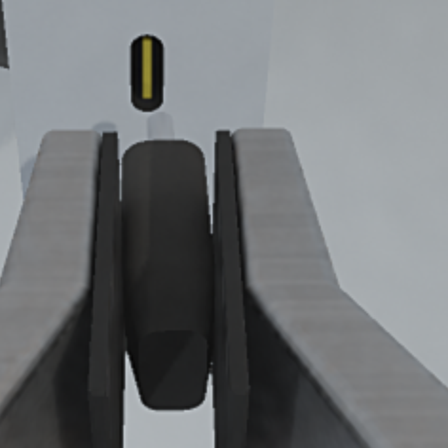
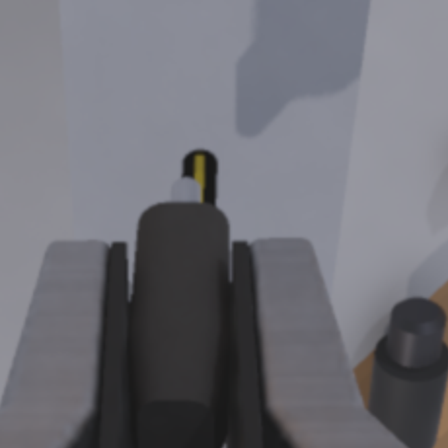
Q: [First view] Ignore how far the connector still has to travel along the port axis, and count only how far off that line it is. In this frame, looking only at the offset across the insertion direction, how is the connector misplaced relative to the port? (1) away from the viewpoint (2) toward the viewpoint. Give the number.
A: 1
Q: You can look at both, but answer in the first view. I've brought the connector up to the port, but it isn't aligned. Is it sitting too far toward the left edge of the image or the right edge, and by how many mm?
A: The right edge, 1.3 mm
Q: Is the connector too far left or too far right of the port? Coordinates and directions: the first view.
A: right
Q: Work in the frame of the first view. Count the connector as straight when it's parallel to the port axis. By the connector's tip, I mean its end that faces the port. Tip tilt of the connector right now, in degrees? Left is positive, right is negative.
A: +2.0°
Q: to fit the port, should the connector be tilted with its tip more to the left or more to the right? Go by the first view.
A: right
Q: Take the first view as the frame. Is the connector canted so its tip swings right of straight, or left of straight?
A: Left
